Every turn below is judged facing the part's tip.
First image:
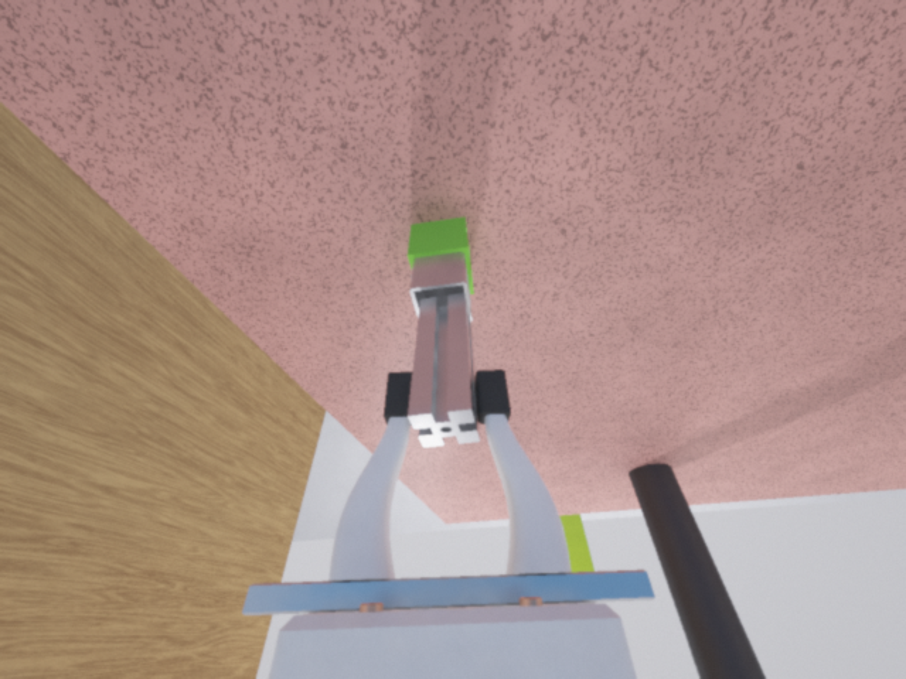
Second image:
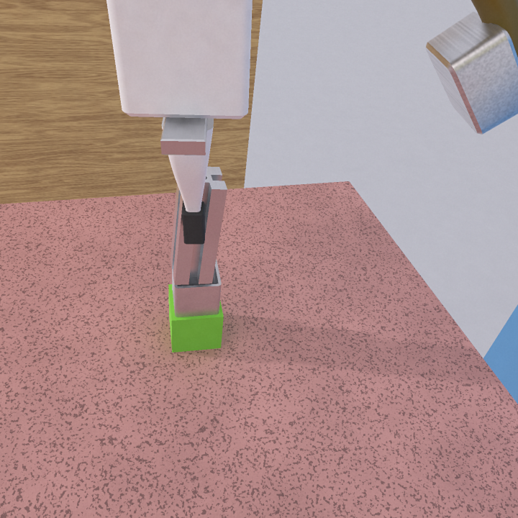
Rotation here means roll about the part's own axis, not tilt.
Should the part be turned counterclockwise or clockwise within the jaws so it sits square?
counterclockwise
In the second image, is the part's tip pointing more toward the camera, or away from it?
away
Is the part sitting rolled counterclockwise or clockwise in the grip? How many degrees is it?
11° clockwise
